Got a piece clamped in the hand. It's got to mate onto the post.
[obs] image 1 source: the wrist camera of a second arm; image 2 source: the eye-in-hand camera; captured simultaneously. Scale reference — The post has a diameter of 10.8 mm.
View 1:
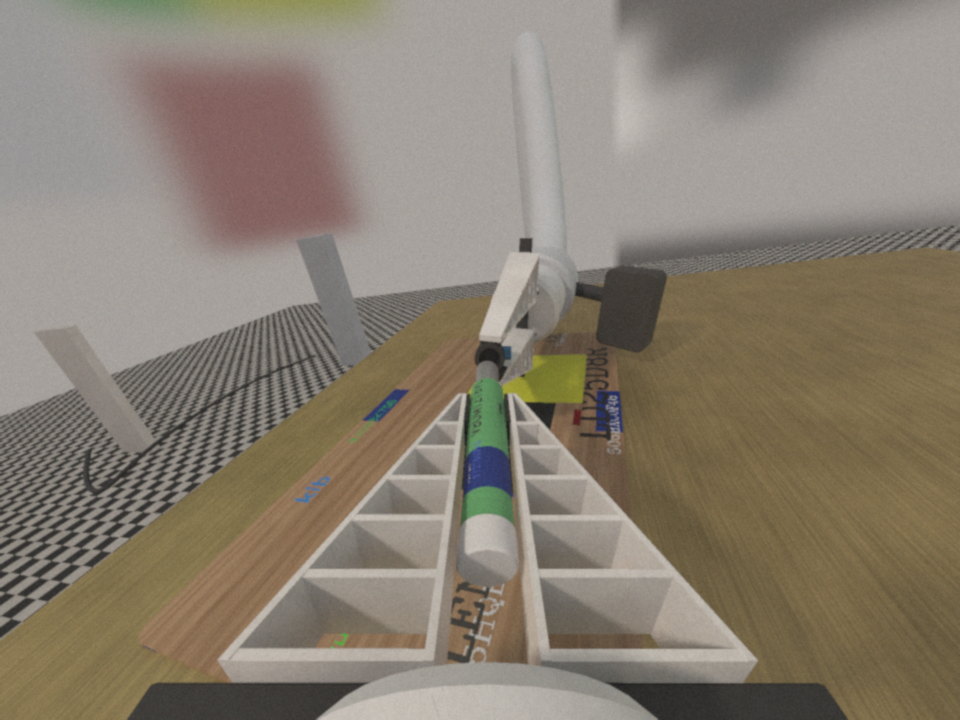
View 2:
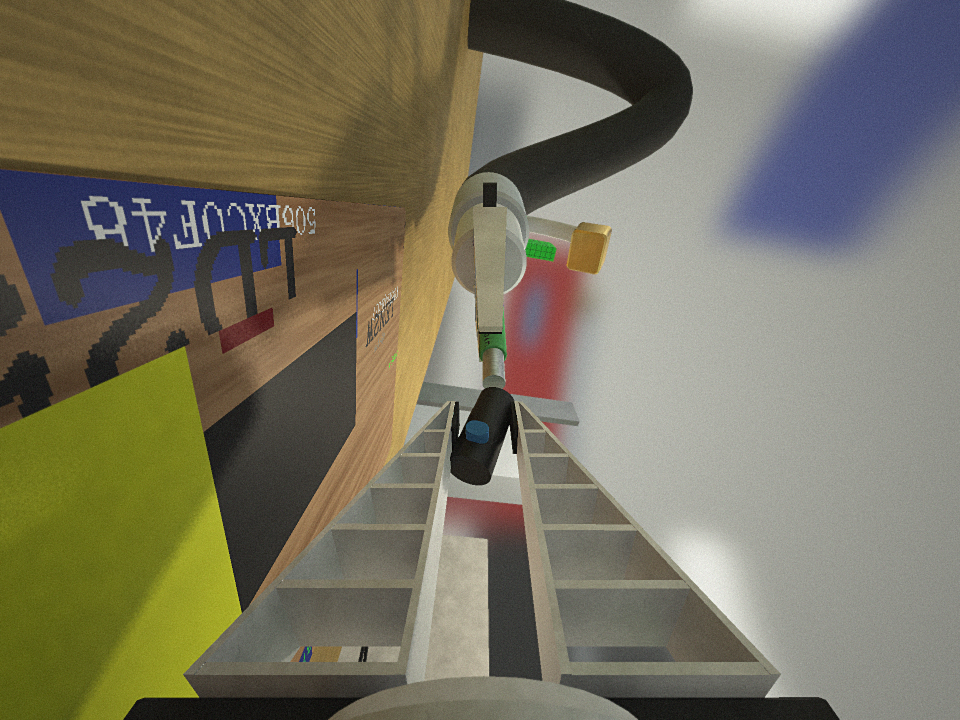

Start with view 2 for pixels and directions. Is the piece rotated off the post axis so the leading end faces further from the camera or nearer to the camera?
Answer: further

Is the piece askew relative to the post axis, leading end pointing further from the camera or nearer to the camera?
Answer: further

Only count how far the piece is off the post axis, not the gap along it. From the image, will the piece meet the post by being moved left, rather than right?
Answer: Yes

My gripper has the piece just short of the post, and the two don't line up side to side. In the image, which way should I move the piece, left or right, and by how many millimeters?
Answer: Left, 1.3 mm
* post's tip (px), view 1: (487, 370)
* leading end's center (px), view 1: (489, 358)
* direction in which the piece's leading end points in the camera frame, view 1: [-0.03, 0.15, -0.99]
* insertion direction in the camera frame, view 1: [0.00, 0.44, -0.90]
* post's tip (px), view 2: (493, 383)
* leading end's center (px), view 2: (497, 400)
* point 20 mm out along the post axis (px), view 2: (494, 416)
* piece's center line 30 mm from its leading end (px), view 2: (474, 456)
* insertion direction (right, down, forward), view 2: [0.00, -0.66, 0.75]
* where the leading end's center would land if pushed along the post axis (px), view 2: (496, 381)
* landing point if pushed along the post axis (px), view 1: (489, 368)
